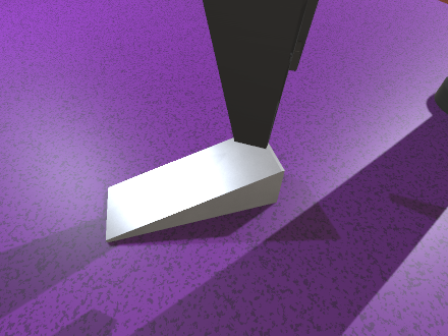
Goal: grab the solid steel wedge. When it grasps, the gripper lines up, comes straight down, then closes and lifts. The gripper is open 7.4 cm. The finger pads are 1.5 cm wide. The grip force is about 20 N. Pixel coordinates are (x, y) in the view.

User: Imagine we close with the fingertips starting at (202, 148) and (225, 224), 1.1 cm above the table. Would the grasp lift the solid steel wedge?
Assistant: Yes
